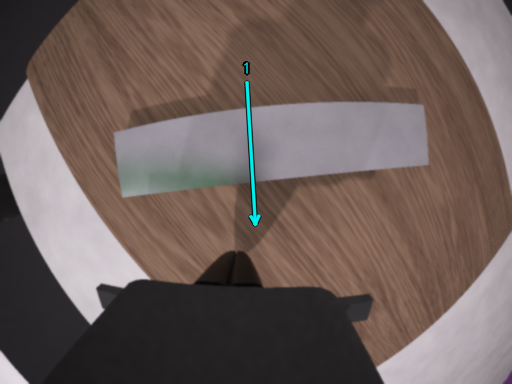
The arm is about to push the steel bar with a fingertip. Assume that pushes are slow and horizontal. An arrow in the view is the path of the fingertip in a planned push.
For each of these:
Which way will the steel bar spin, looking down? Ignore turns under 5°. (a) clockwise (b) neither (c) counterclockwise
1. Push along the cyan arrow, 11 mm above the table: c
